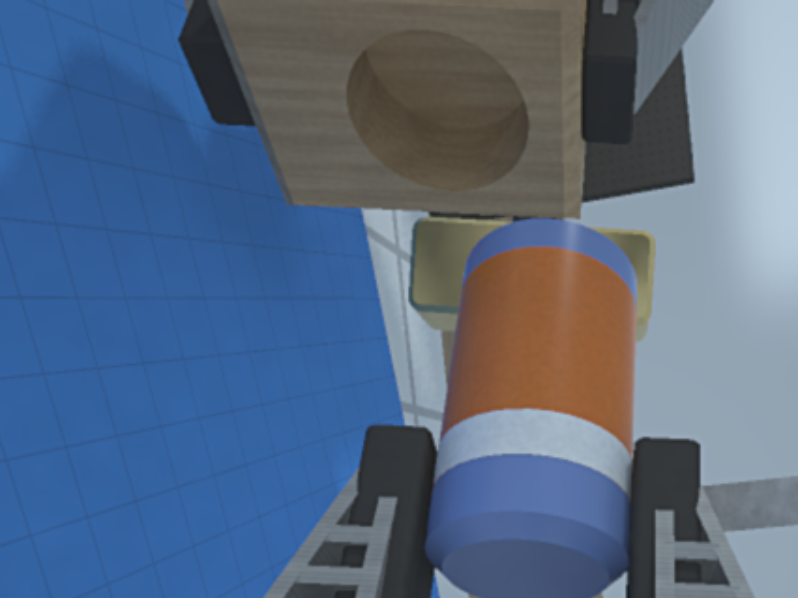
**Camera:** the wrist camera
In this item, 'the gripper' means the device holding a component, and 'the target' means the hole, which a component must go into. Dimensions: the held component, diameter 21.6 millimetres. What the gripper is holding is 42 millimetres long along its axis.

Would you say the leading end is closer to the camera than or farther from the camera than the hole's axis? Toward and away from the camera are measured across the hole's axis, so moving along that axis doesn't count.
Farther
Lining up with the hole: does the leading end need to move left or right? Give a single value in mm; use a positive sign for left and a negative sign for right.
16.8
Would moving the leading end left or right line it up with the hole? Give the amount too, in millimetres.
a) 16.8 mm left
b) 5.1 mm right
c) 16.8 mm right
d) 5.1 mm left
a
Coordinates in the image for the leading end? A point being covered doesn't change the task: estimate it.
[552, 273]
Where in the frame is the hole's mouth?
[438, 118]
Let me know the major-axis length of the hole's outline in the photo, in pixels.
191 px
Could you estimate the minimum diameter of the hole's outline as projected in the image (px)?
150 px
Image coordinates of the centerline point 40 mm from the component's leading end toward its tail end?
[527, 560]
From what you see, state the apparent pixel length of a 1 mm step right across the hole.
7.9
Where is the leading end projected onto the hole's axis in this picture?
[417, 235]
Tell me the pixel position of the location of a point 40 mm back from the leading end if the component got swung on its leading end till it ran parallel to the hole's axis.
[527, 560]
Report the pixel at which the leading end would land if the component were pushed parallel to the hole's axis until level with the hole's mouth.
[561, 158]
